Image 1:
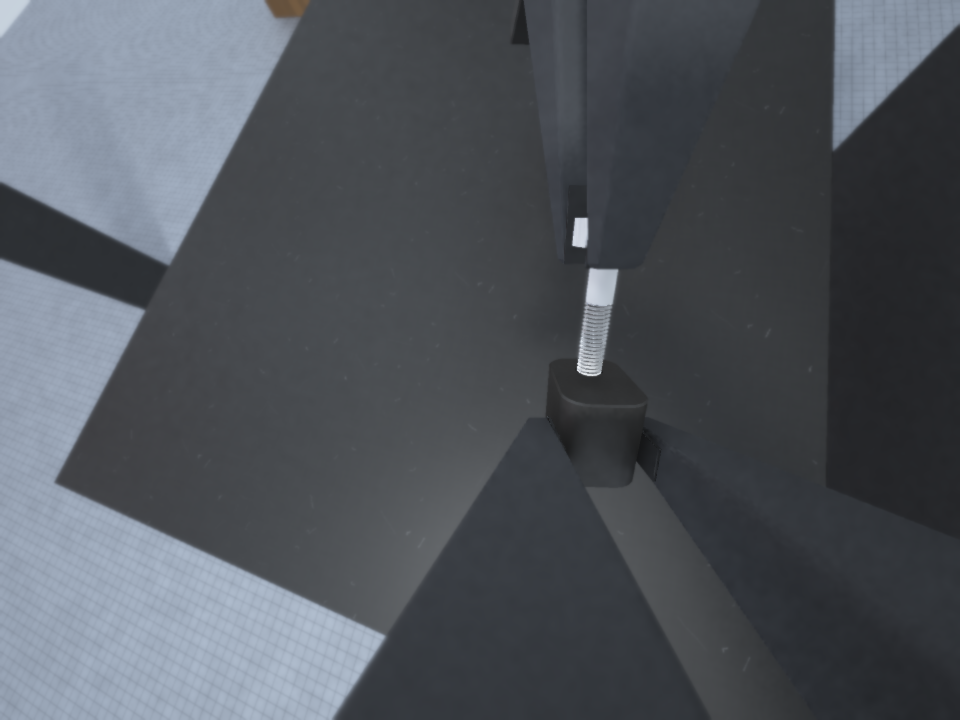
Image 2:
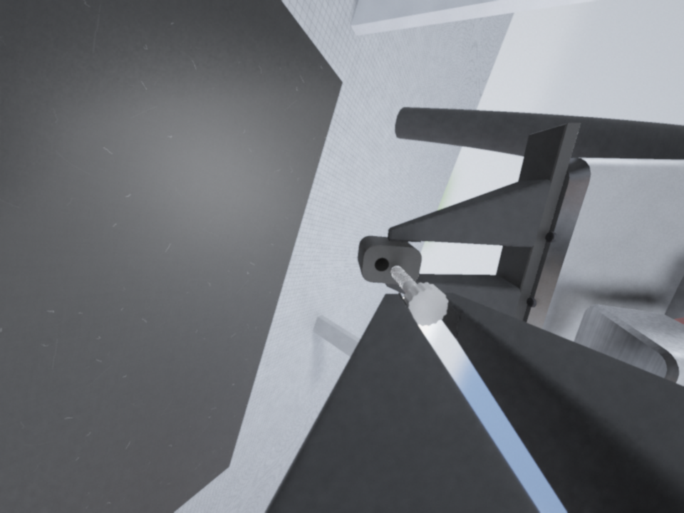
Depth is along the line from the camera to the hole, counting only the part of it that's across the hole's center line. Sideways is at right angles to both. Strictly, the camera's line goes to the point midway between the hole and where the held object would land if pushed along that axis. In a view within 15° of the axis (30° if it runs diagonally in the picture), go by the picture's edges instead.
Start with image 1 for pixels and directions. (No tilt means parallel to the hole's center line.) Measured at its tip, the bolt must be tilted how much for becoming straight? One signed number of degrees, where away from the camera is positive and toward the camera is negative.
-3°
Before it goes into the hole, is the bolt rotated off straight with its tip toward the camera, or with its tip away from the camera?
It's rotated with its tip away from the camera.
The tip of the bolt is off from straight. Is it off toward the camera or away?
away
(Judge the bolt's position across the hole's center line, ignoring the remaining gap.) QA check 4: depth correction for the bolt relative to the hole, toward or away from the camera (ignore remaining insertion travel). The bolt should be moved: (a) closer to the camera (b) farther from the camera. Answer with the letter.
b
